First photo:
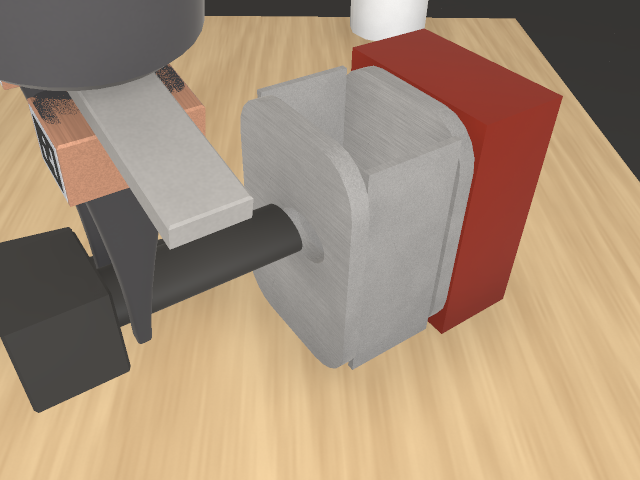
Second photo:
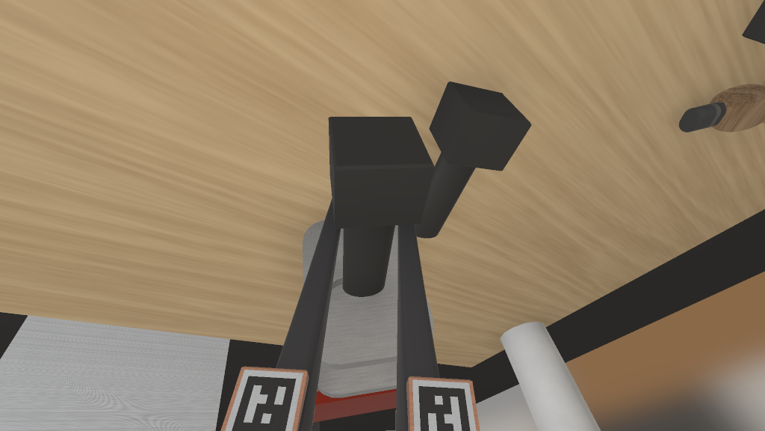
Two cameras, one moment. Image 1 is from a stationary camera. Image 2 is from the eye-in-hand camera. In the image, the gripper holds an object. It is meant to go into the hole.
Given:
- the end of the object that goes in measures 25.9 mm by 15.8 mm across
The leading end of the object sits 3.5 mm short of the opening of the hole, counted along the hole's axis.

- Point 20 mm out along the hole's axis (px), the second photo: [352, 270]
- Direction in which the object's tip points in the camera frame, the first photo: [0.82, -0.35, 0.45]
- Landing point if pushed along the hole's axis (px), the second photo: [363, 288]
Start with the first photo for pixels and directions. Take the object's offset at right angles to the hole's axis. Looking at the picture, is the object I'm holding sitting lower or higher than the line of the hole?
higher
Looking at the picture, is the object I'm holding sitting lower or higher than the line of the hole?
higher
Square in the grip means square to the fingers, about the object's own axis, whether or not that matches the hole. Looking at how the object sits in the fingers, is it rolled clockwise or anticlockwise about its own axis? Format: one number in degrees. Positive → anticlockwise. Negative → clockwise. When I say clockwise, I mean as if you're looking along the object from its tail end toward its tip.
11
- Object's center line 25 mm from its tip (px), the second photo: [366, 260]
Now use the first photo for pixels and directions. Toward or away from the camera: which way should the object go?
Toward the camera
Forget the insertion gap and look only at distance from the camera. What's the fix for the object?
Move it toward the camera.
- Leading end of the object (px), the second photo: [363, 285]
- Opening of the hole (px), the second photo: [351, 289]
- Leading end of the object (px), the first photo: [284, 227]
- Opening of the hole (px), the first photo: [302, 235]
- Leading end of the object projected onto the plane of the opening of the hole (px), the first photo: [291, 224]
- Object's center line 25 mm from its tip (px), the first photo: [226, 250]
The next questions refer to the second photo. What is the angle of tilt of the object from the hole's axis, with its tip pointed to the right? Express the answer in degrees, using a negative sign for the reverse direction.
0
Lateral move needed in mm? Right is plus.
-7.3 mm
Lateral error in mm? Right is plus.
7.3 mm
